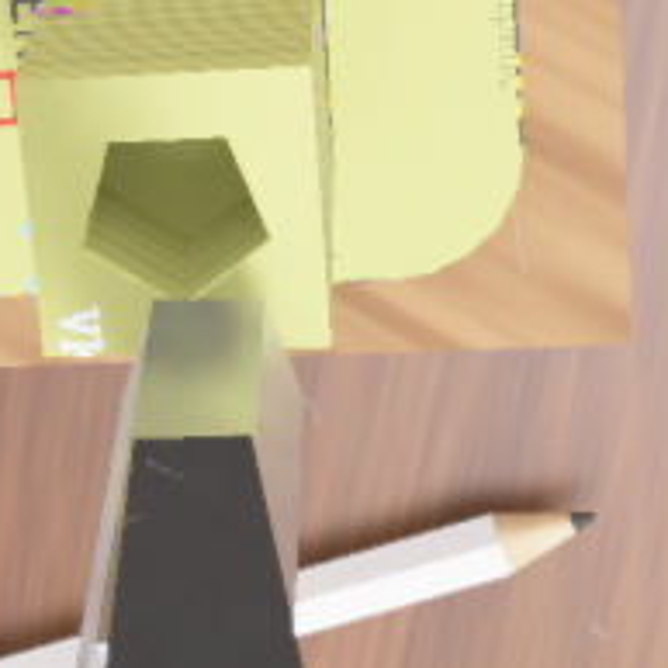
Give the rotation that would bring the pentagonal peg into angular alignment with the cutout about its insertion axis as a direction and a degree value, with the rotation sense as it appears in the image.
anticlockwise 2 deg
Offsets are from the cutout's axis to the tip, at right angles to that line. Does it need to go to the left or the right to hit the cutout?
left
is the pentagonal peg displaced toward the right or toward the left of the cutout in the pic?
toward the right
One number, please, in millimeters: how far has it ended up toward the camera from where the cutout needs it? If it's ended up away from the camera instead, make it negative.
-10 mm
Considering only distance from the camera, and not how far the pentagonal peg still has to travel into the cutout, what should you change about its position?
Move it closer to the camera
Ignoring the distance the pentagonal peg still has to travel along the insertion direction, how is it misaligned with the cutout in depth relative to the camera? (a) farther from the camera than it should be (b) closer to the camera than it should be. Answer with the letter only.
a
